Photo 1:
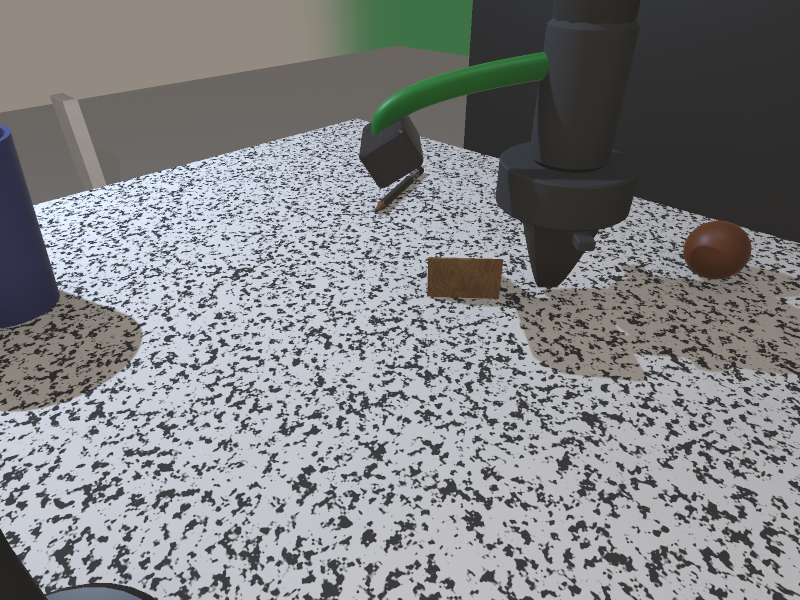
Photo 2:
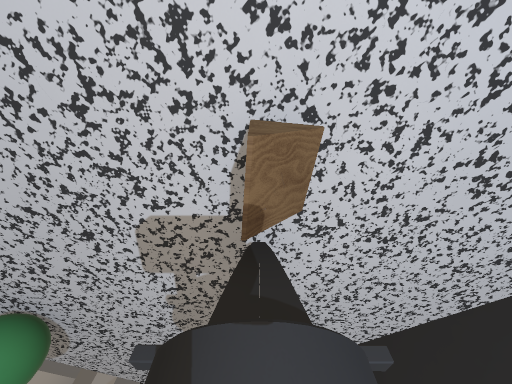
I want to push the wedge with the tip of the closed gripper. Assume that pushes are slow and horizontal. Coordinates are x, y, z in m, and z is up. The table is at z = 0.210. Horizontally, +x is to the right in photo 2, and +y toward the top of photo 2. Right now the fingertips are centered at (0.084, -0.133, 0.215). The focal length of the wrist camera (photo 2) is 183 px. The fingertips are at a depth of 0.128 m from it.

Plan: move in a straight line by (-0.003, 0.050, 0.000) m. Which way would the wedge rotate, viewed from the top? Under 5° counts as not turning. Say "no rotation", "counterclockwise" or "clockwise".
clockwise

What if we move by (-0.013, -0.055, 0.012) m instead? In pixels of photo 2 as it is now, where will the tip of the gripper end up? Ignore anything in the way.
(242, 307)
